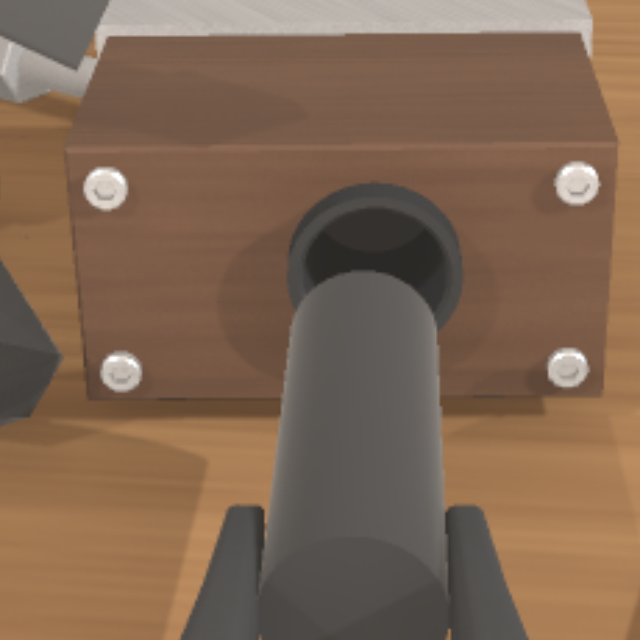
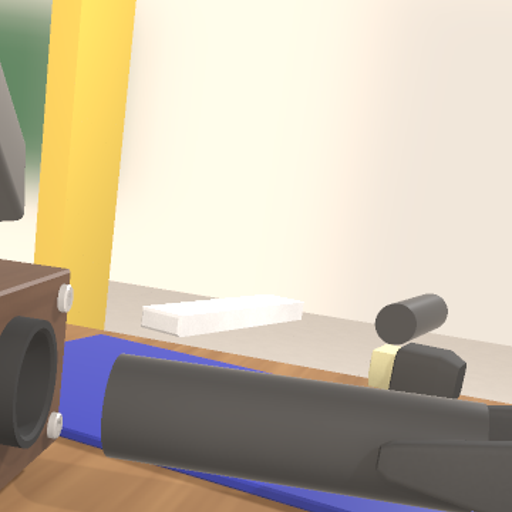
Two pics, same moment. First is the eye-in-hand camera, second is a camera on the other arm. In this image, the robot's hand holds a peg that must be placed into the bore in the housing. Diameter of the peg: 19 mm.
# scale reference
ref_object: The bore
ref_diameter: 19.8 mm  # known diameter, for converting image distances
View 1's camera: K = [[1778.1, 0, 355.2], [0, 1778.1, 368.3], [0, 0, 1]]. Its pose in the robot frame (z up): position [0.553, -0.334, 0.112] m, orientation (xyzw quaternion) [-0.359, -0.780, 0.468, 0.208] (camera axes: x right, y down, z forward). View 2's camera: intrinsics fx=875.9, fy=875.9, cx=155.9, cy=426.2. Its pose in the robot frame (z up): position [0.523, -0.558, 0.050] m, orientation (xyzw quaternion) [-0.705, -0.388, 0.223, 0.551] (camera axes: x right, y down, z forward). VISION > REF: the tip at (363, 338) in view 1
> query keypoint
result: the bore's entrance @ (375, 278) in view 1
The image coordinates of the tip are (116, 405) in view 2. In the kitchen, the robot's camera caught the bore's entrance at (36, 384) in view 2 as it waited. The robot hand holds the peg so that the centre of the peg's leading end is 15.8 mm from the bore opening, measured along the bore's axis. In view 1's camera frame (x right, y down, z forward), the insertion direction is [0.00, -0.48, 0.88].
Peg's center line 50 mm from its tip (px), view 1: (355, 548)
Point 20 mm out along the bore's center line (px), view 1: (376, 346)
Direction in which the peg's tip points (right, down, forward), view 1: [0.02, -0.45, 0.89]
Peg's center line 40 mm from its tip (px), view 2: (338, 438)
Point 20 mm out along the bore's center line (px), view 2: (140, 402)
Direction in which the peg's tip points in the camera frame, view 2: [-0.97, -0.15, 0.19]
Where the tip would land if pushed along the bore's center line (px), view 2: (33, 391)
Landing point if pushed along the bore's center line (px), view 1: (363, 285)
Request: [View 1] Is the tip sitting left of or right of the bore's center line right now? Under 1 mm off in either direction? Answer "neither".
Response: Left
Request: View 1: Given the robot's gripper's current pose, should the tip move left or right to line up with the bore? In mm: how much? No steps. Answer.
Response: Right, 1.6 mm
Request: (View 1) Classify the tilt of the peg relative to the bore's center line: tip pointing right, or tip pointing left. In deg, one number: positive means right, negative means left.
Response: 1
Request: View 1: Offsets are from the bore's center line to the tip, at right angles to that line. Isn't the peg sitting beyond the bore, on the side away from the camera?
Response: Yes
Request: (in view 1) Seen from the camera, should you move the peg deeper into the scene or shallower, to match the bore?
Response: Shallower
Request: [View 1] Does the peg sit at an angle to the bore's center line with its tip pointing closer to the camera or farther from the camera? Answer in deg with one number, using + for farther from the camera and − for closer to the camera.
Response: 1
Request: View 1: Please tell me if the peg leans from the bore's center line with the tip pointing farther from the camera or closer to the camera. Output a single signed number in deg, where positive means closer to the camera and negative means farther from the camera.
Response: -1
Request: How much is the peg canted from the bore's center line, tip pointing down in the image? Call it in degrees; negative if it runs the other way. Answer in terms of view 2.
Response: 1
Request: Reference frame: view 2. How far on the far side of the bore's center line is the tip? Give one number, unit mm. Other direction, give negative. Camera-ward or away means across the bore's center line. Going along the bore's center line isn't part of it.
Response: -1.2
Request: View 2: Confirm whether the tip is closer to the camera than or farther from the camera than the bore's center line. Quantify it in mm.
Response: Closer, 1.2 mm
